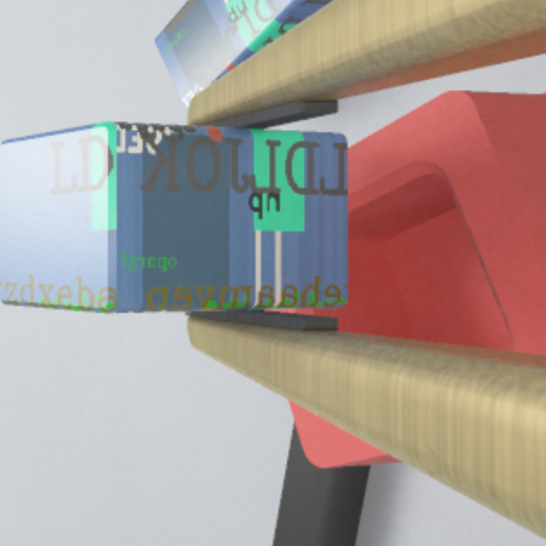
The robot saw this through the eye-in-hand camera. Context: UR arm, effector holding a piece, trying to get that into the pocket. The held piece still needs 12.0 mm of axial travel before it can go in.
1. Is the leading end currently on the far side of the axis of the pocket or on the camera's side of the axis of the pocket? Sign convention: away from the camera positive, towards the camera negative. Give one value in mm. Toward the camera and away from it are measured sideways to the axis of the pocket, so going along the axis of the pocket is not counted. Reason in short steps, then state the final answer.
Leading end at [274, 222], pocket at [380, 292]
Gap along the axis ≈ 12.0 mm
Pushed straight in, it lands at [340, 223]
Its miss has a component of 39.6 px away from the camera
Scale that way ≈ 5.99 px/mm
Offset = 39.6 / 5.99 = 6.6 mm
Answer: 6.6

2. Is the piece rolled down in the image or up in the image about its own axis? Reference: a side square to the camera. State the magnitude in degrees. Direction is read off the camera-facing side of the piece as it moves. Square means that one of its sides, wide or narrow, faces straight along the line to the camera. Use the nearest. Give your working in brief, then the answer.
Across its leading end, its midline runs from [274, 299] to [274, 146]
Square to the camera, that would run from [271, 299] to [276, 145]
So it's rolled about 2° up in the image
Answer: 2° up

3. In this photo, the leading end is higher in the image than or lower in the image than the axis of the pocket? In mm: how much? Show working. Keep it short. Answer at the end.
Leading end at [274, 222], pocket at [380, 292]
Gap along the axis ≈ 12.0 mm
Pushed straight in, it lands at [340, 223]
Its miss has a component of 69.4 px up in the image
Scale that way ≈ 6.7 px/mm
Offset = 69.4 / 6.7 = 10.4 mm
Answer: 10.4 mm higher

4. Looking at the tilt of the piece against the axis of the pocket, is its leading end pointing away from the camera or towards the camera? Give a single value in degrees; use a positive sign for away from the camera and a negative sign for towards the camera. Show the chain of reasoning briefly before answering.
Leading end at [274, 222]
30 mm back along its center line: [109, 220]
If it were straight, that would be at [98, 221]
The difference has a component of 10.8 px towards the camera
At about 4.51 px/mm, that's 10.8 / 4.51 = 2.4 mm
Its tail end leans asin(2.4 / 30) = 5° that way, so its leading end points away from the camera
Answer: 5

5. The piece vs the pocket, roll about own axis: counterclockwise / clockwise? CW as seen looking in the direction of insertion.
Clockwise

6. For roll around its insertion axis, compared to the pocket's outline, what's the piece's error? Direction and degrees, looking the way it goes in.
Clockwise 22°

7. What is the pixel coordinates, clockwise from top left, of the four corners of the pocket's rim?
[281, 241], [430, 165], [508, 357], [335, 406]

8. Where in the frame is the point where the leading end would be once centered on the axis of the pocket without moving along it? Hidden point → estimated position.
[312, 293]
